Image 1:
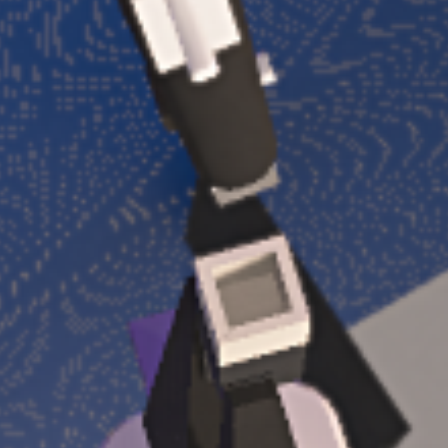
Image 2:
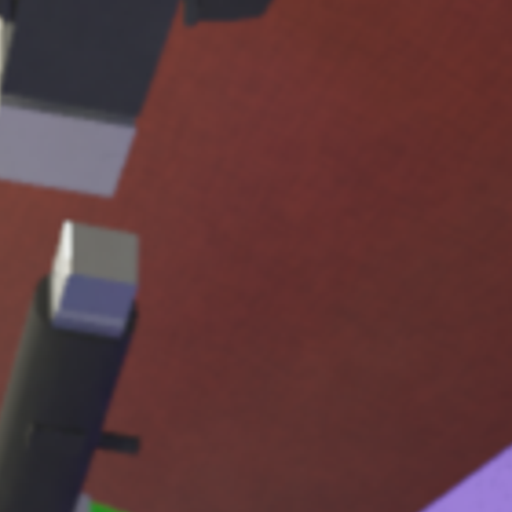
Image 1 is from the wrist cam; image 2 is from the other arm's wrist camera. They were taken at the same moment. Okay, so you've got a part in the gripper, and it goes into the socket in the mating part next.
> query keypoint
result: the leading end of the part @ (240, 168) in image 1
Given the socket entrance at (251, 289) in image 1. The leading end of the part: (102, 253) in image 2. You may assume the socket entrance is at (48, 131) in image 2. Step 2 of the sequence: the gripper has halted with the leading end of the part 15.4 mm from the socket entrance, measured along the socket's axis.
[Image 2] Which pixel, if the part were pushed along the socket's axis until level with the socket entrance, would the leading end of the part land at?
(143, 140)

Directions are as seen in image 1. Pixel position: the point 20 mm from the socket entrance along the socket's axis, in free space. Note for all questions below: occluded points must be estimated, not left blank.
(255, 220)

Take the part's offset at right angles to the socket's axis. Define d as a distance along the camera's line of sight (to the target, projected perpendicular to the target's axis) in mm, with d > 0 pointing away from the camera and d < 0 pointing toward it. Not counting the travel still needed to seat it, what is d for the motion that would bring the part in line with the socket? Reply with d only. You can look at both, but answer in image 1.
-8.0

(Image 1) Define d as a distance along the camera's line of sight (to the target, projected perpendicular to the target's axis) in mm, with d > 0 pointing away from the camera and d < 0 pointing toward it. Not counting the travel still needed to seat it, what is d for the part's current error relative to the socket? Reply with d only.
8.0

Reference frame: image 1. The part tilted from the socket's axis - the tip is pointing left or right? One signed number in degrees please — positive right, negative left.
8

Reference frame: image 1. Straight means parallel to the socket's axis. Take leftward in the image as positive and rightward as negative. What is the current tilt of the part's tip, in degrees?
-8°

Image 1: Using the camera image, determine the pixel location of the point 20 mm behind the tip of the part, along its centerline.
(212, 87)

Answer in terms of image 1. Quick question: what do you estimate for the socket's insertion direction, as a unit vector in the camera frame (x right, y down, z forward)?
[0.10, 0.20, 0.98]

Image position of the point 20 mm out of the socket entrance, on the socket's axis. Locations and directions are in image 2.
(8, 276)

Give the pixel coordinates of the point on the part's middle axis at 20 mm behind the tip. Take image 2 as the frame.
(60, 391)

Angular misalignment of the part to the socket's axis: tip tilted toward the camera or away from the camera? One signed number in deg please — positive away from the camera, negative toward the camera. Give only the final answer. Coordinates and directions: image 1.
3

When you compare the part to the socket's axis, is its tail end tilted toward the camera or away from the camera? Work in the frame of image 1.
Toward

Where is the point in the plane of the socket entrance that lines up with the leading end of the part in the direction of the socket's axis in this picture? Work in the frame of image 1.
(239, 225)

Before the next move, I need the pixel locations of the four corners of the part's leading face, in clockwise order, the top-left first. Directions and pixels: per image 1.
(201, 152), (260, 128), (280, 184), (220, 207)

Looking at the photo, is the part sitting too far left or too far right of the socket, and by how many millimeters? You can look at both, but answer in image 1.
Too far left, 1.8 mm

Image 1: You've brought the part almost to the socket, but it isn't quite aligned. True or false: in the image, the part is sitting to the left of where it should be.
True
